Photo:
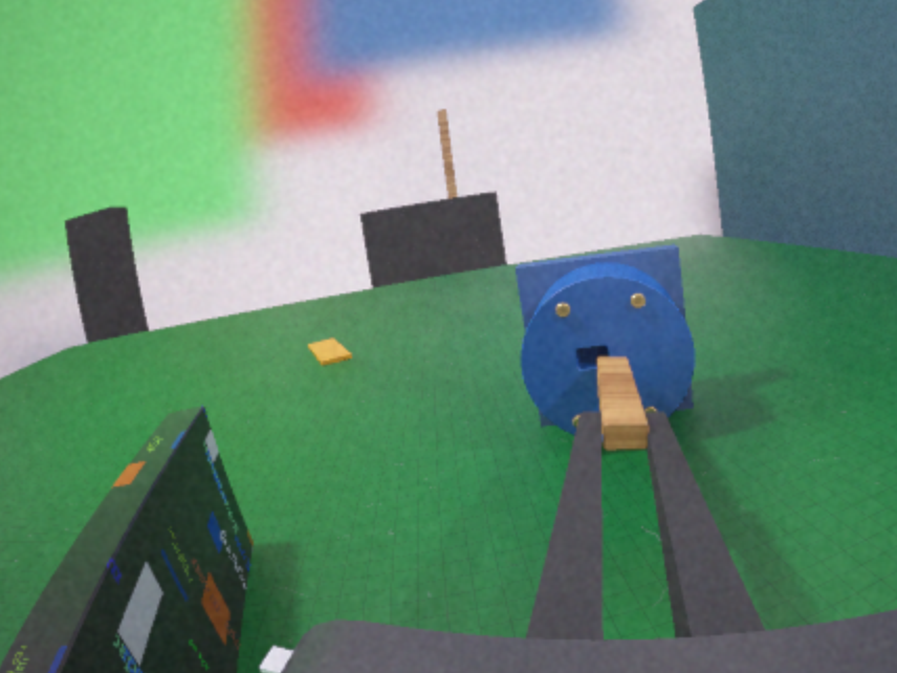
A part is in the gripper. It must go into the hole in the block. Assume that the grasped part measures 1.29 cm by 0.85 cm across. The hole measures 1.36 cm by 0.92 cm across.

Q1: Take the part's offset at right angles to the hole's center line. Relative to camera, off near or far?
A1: Far
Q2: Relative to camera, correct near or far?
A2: Near
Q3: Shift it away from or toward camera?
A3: Toward
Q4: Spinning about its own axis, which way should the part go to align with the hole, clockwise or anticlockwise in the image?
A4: It should go anticlockwise.
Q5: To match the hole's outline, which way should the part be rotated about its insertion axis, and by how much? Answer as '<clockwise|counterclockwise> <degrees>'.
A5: counterclockwise 7
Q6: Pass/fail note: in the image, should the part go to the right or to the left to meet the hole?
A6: To the left
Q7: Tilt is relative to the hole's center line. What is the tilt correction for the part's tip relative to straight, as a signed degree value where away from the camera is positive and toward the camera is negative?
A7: -4°
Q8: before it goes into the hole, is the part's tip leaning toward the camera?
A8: no
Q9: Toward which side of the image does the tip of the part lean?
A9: Left
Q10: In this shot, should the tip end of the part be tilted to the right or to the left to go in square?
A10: It should be tilted to the right.
